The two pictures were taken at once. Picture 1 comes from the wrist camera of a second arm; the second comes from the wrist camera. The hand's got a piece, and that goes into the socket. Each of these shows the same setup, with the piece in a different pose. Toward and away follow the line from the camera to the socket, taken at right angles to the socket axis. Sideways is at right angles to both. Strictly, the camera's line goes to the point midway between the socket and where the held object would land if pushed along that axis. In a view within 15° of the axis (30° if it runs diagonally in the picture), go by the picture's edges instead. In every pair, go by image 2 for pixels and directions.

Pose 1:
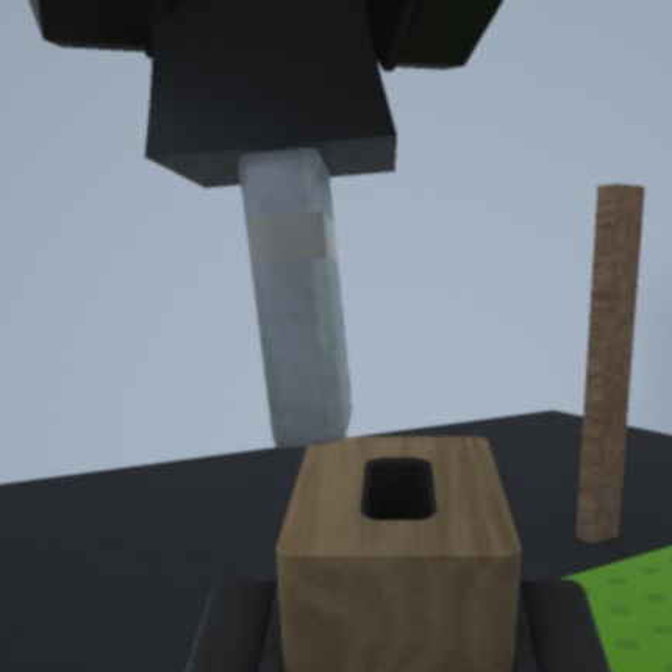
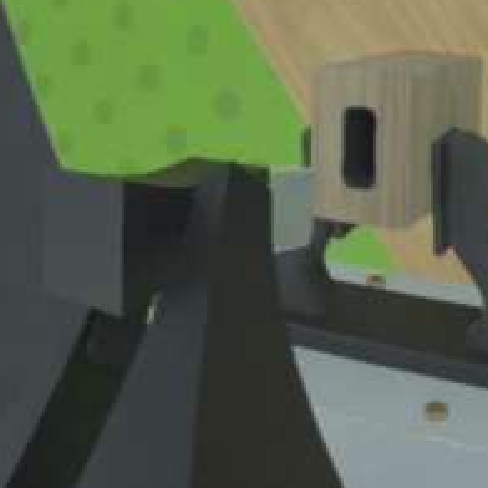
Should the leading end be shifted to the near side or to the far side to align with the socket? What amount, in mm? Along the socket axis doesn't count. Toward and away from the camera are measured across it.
11 mm to the near side
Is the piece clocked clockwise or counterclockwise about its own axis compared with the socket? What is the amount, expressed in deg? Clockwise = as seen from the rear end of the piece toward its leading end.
1° counterclockwise
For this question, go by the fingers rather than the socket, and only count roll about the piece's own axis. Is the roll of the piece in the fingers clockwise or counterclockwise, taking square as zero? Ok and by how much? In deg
31° clockwise
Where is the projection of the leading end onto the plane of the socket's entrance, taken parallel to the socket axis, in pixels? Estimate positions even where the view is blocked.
(326, 193)
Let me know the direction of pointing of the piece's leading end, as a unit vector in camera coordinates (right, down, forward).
[0.45, -0.03, 0.89]
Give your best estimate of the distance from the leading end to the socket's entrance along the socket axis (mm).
9

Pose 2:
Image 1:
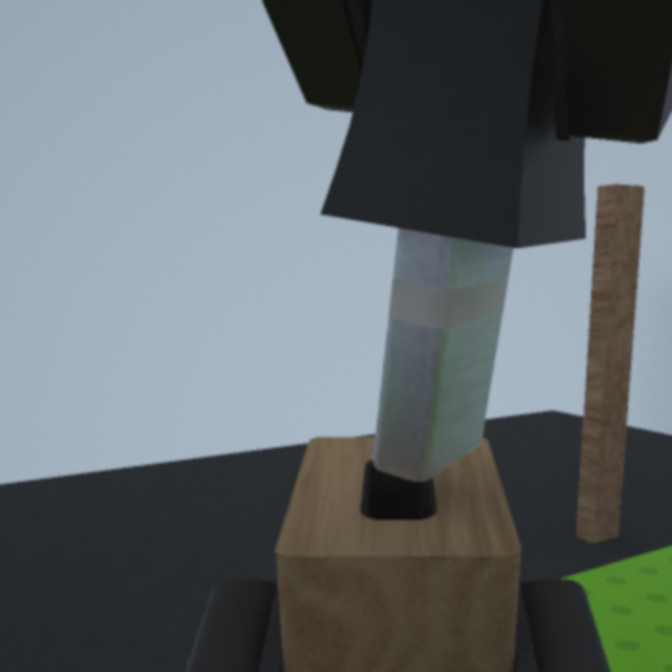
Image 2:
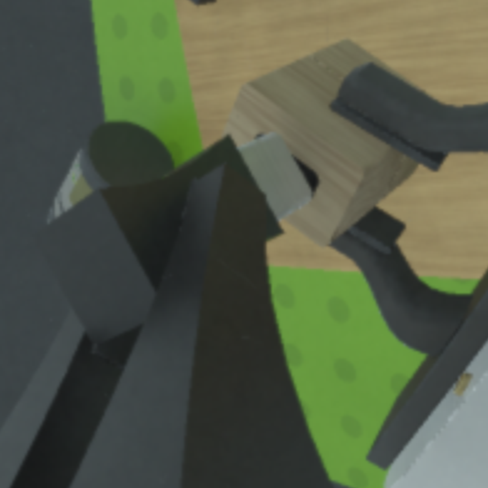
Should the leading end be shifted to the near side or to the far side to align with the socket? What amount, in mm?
4 mm to the far side
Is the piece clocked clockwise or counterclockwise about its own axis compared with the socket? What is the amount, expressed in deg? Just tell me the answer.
28° clockwise
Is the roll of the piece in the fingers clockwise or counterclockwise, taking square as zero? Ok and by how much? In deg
0°
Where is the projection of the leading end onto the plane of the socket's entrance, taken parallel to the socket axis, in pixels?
(298, 161)
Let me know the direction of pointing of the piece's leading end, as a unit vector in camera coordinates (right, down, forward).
[0.36, -0.24, 0.90]
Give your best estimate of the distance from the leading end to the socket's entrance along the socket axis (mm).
4

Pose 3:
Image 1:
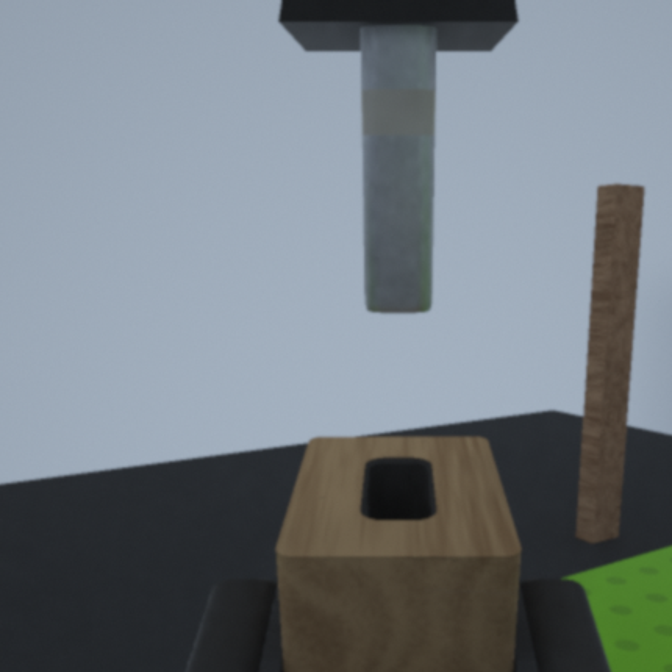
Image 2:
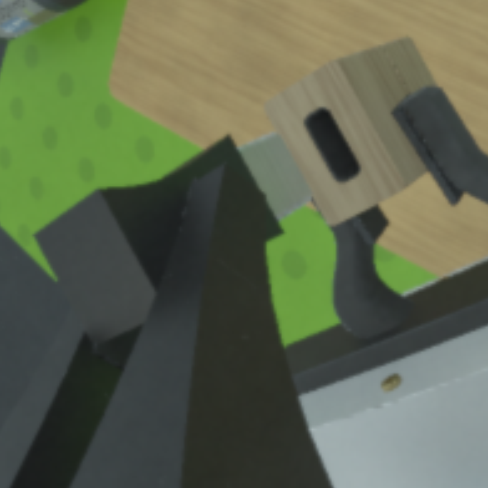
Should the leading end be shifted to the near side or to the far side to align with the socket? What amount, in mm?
0 mm
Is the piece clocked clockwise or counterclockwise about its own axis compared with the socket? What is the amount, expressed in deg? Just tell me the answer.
0°
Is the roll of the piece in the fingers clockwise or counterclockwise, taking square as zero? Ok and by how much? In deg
0°
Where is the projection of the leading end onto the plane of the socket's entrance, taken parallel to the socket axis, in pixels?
(332, 145)
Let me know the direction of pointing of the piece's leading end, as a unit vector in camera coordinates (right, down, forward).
[0.36, -0.24, 0.90]
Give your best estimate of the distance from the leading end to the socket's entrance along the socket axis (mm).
18

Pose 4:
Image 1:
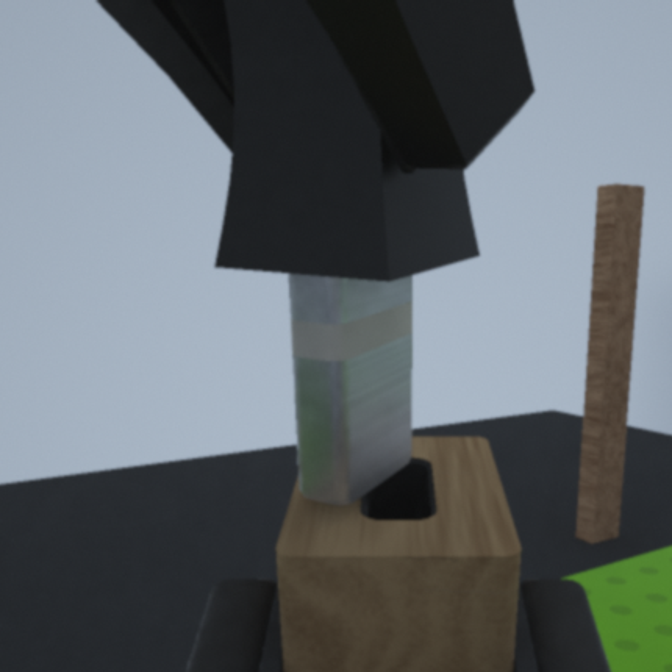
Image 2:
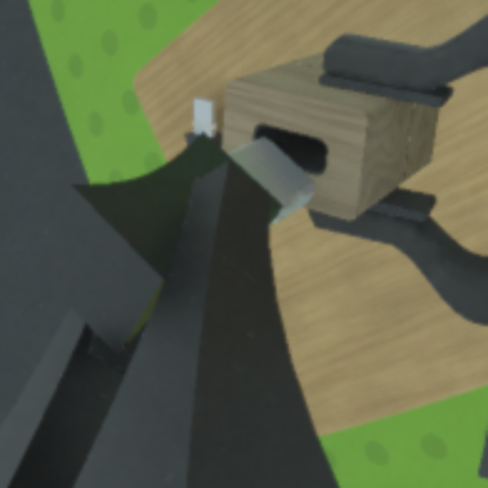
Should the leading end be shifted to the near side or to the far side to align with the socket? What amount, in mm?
2 mm to the near side
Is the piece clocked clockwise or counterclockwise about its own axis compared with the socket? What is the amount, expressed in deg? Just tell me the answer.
28° clockwise
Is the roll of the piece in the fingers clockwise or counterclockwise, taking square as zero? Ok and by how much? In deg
22° counterclockwise
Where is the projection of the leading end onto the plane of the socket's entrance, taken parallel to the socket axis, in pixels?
(286, 169)
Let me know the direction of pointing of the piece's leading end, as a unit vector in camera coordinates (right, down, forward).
[0.36, -0.24, 0.90]
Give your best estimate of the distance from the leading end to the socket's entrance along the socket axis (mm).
1

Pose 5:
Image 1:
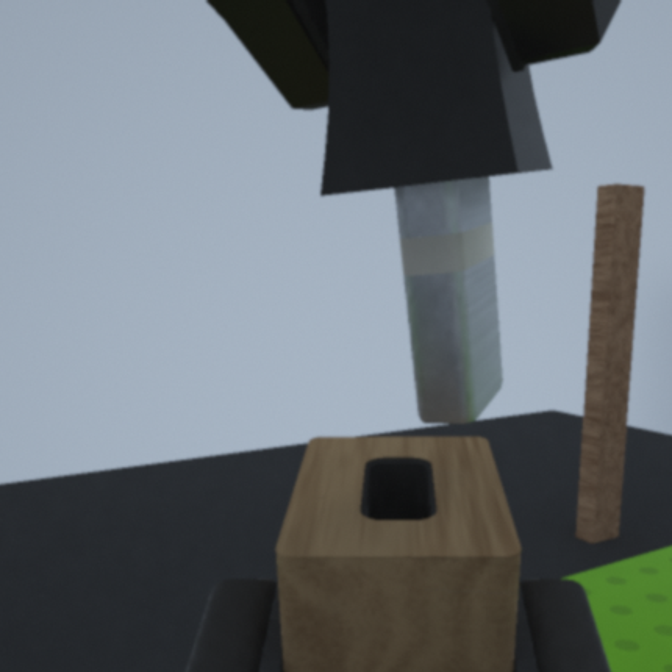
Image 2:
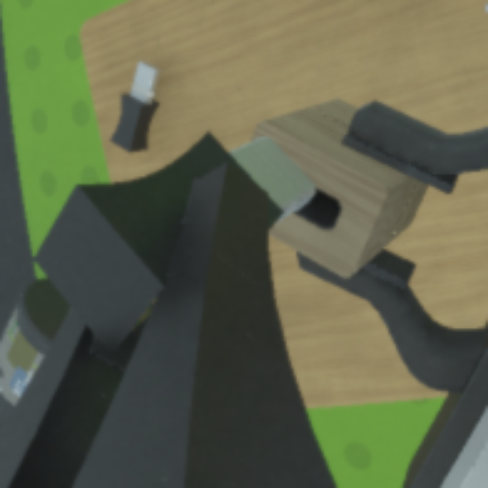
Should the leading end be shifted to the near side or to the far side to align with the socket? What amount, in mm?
3 mm to the far side
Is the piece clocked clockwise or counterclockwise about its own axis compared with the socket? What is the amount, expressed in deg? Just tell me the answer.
19° clockwise
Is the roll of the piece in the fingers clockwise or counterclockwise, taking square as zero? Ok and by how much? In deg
17° counterclockwise
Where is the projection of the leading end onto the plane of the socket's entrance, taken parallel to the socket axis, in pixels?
(301, 162)
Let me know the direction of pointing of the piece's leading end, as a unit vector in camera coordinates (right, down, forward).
[0.36, -0.24, 0.90]
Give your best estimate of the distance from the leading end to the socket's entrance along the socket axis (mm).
8

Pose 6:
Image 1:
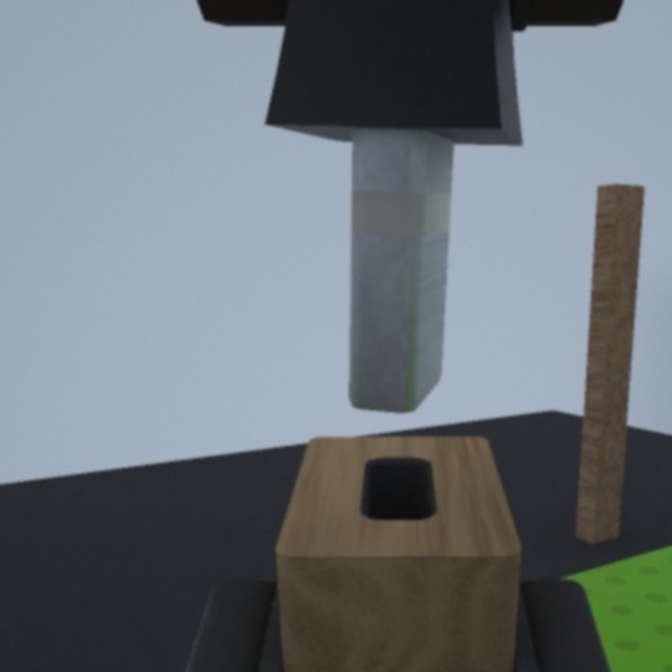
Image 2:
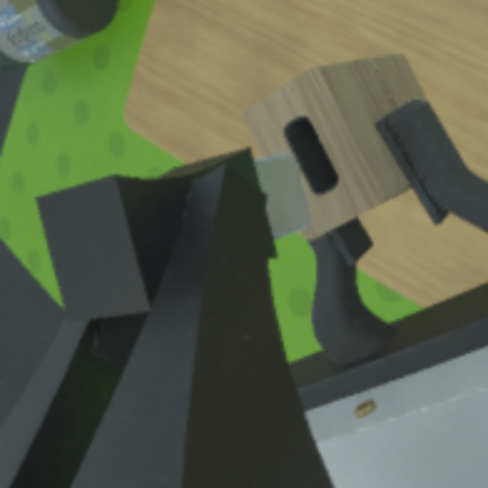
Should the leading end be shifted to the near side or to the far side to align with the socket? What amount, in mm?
1 mm to the far side
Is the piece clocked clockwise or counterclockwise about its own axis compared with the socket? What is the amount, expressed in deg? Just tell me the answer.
13° clockwise
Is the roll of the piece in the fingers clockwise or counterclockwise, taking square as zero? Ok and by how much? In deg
13° clockwise
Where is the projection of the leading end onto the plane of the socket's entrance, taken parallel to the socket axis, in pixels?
(322, 178)
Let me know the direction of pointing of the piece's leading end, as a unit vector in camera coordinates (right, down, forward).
[0.39, -0.11, 0.91]
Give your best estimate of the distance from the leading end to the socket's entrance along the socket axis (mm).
11
